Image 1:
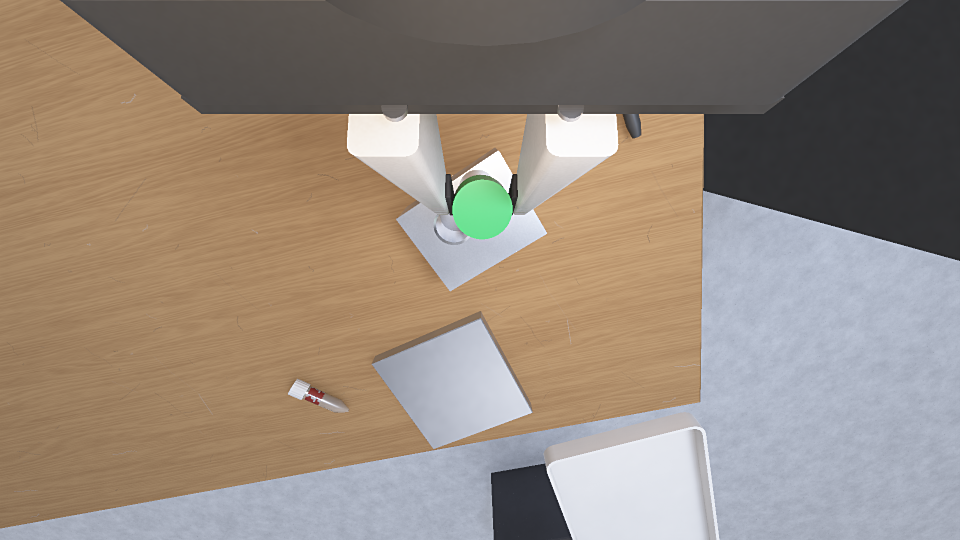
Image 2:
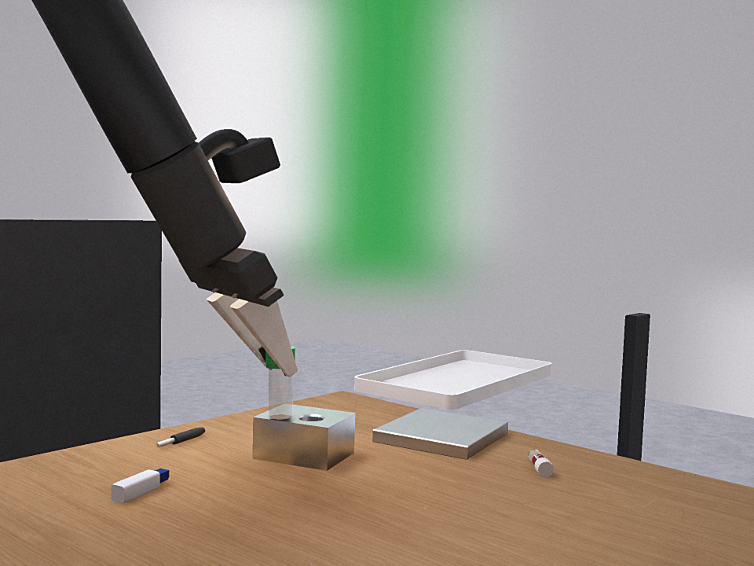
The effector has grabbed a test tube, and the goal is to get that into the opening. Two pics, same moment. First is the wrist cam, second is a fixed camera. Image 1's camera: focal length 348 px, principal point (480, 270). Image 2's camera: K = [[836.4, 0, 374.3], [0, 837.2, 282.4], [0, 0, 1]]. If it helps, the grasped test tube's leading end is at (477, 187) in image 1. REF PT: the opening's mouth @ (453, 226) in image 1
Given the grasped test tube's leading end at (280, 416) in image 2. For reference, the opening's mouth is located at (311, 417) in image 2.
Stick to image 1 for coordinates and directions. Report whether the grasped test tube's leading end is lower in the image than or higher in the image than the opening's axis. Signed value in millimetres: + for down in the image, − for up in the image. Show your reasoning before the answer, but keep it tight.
Tip at (477, 187), opening at (453, 226)
Gap along the axis ≈ 0.4 mm
Pushed straight in, it lands at (477, 187)
Its miss has a component of 38.2 px up in the image
Scale that way ≈ 1.87 px/mm
Offset = 38.2 / 1.87 = 20.4 mm
Final answer: -20.4

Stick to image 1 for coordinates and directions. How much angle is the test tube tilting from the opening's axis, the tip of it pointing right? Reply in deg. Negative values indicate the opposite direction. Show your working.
Tip at (477, 187)
50 mm back along its center line: (481, 208)
If it were straight, that would be at (477, 208)
The difference has a component of 4.5 px right
At about 2.6 px/mm, that's 4.5 / 2.6 = 1.7 mm
Its back end leans asin(1.7 / 50) = 2° that way, so its tip points left
Final answer: -2
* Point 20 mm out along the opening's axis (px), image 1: (451, 236)
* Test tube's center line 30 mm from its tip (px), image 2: (280, 378)
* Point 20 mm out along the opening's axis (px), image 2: (312, 392)
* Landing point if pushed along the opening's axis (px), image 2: (280, 417)
